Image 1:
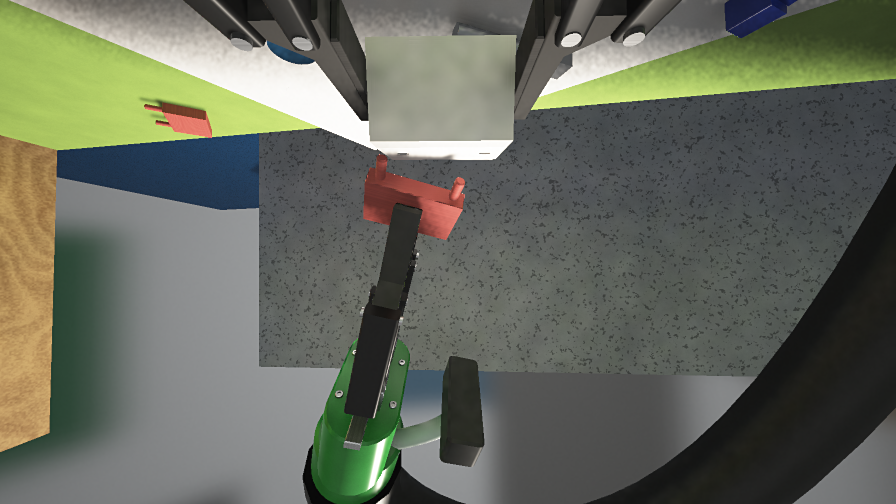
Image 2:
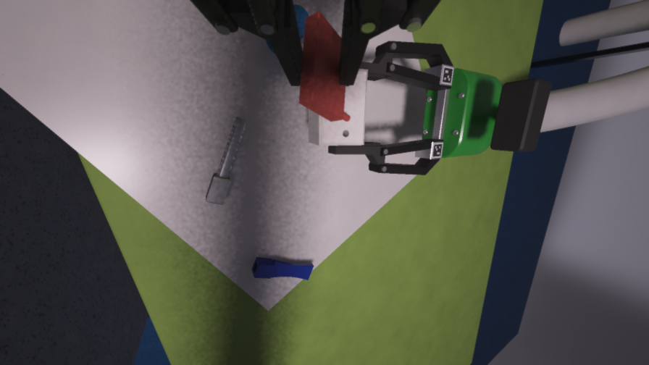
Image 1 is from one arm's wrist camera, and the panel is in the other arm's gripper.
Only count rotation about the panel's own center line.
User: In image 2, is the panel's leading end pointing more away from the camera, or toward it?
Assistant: away
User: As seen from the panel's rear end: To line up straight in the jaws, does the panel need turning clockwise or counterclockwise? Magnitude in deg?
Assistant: counterclockwise, 5 degrees
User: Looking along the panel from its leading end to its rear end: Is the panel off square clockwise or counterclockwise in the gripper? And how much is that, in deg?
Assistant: counterclockwise, 5 degrees
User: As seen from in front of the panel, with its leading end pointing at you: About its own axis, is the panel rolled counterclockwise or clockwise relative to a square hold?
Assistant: counterclockwise
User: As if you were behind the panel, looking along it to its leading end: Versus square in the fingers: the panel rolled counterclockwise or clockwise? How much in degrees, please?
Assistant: clockwise, 5 degrees
